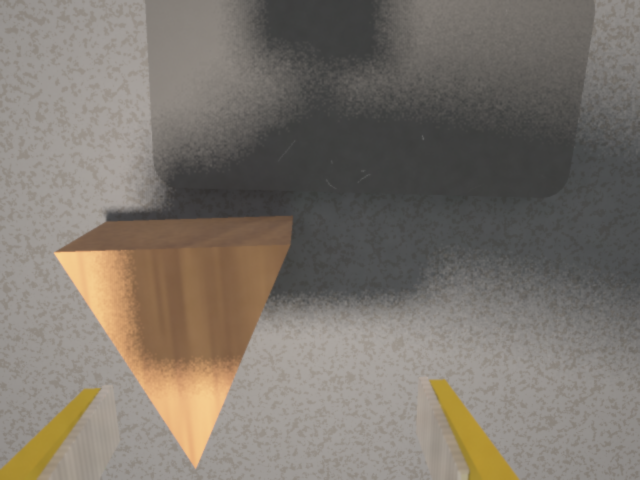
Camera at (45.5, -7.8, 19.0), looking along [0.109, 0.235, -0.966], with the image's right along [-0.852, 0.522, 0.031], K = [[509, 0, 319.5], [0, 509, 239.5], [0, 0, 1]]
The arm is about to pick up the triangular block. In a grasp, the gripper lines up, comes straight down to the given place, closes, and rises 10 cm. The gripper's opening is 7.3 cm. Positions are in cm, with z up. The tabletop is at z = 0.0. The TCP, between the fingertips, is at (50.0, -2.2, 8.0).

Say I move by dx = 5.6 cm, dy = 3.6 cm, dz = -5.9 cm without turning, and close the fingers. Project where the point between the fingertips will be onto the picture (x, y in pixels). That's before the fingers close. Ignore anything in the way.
(206, 457)

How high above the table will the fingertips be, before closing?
2.1 cm

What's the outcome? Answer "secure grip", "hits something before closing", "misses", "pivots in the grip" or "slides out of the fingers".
misses

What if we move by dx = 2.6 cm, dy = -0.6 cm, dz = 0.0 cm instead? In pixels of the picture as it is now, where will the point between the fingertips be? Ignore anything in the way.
(166, 441)

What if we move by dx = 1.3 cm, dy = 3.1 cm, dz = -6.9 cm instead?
(295, 381)

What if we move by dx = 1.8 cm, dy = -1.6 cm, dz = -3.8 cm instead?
(199, 328)

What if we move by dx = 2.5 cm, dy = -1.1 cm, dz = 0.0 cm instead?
(157, 422)

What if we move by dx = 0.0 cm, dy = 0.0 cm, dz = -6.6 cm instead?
(280, 305)

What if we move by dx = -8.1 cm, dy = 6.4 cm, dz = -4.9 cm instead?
(572, 353)
